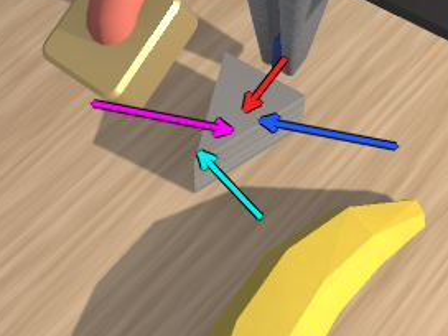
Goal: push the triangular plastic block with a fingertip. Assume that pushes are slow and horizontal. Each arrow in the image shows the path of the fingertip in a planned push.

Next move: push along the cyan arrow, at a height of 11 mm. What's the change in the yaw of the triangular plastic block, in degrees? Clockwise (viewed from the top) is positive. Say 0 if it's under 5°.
35
